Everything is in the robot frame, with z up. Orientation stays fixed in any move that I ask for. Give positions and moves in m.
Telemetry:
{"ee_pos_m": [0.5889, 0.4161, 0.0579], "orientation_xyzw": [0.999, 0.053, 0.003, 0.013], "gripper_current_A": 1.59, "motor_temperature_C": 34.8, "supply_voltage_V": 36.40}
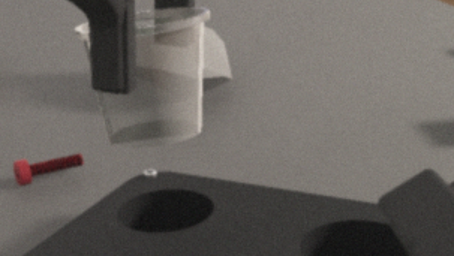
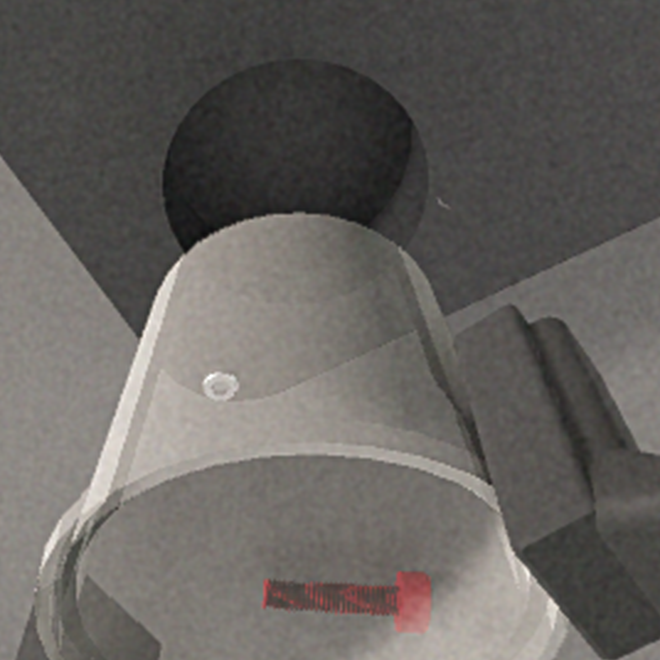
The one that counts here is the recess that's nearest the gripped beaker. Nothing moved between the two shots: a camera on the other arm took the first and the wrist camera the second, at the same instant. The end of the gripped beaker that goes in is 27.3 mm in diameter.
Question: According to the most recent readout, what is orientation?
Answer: [0.999, 0.053, 0.003, 0.013]
